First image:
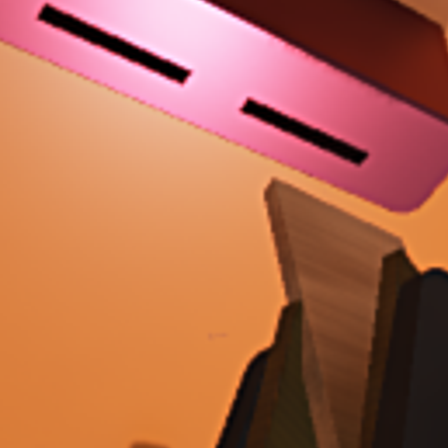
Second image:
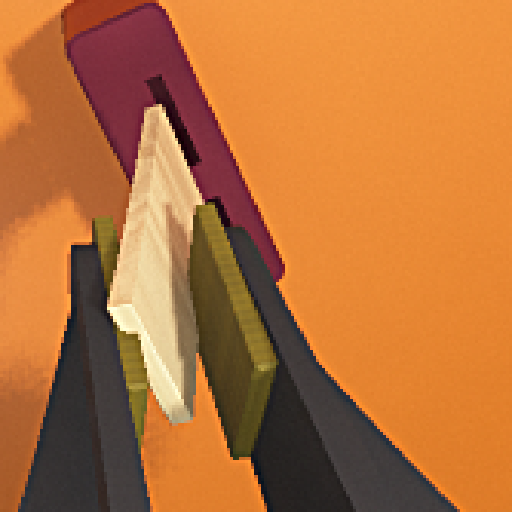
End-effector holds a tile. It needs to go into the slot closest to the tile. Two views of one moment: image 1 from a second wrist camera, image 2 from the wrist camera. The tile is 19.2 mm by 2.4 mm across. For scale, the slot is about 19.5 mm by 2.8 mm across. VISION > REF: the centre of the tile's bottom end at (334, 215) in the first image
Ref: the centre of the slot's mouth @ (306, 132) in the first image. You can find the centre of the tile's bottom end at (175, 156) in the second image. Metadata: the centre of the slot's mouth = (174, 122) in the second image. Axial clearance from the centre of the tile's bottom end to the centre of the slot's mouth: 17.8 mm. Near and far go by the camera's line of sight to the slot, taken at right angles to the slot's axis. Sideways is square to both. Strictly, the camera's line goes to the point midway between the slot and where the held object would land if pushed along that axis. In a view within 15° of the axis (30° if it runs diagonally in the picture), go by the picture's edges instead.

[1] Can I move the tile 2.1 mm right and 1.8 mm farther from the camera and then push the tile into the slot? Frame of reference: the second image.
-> No. Swing the tile's back end 12 degrees right, pivoting on its tip. Then make that move, and guide it straight in.
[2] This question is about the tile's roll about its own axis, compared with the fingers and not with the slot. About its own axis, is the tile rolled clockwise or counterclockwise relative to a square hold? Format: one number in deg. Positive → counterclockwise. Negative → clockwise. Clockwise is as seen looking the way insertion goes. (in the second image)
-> 21
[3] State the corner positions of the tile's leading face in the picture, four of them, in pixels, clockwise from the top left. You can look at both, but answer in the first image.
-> (273, 175), (401, 237), (390, 251), (262, 191)
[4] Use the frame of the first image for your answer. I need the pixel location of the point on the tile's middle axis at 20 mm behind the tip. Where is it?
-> (365, 310)
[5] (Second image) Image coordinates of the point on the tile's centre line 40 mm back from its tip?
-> (159, 317)
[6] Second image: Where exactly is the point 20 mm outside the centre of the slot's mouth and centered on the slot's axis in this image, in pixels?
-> (194, 165)
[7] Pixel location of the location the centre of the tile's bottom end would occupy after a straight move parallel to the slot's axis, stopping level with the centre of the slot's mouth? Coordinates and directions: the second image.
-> (159, 119)
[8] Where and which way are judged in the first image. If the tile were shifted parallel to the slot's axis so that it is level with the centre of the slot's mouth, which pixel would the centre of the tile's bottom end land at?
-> (325, 127)
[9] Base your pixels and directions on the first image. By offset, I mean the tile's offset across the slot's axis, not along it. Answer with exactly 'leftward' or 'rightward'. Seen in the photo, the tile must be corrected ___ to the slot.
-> leftward
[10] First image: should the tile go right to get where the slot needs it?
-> no
